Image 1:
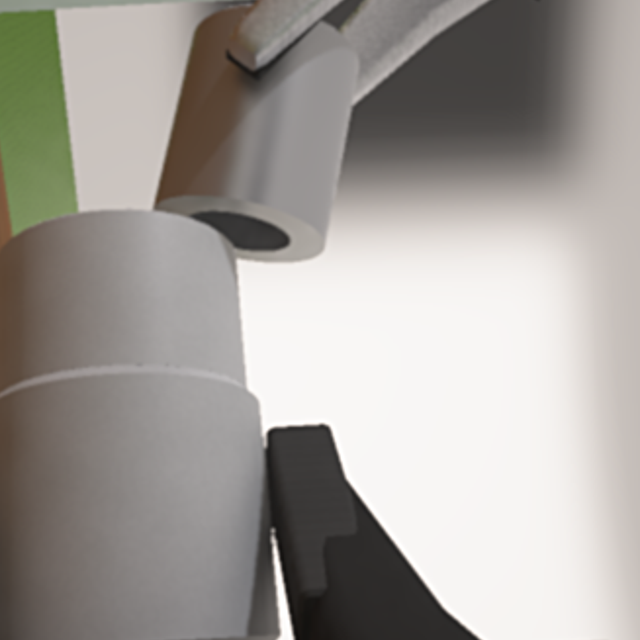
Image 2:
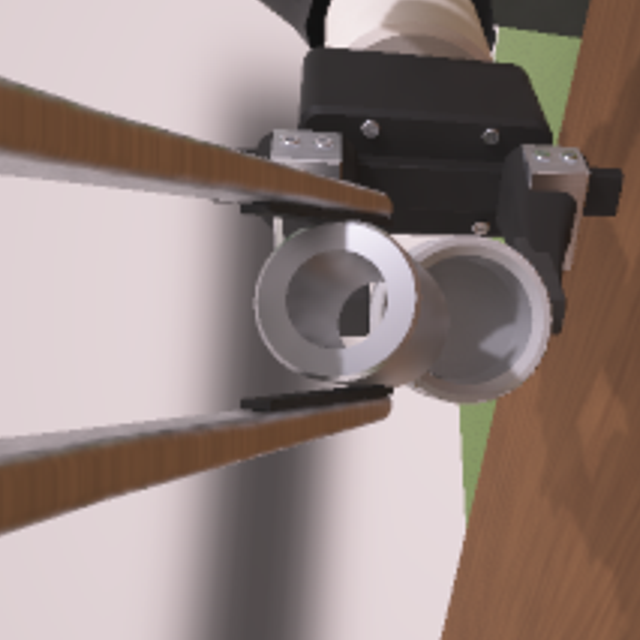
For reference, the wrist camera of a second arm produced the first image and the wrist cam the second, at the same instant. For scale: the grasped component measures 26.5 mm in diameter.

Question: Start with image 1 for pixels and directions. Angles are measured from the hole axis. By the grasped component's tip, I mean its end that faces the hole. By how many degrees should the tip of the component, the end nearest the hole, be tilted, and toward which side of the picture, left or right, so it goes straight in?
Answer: 16° to the right

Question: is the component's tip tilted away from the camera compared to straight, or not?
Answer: yes

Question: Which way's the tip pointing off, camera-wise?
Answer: Away from the camera.

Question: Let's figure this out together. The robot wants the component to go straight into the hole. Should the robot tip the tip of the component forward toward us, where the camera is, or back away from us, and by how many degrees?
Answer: Forward toward us, 8 degrees.

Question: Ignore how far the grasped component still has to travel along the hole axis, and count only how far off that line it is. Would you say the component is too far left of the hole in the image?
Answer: No

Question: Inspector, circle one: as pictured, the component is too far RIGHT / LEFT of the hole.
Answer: Right
